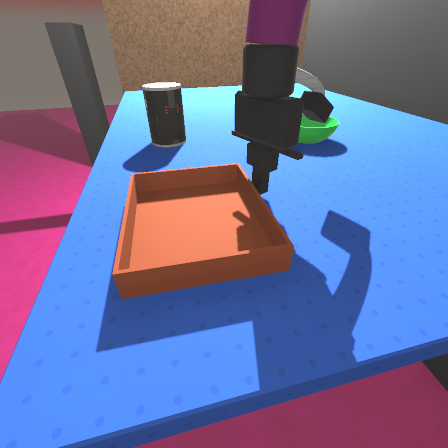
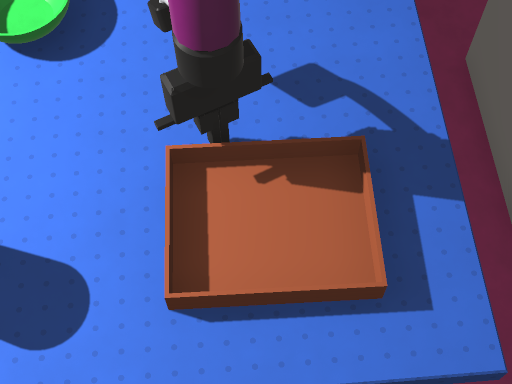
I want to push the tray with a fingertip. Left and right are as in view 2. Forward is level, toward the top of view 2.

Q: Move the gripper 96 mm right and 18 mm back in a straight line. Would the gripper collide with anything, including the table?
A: Yes.
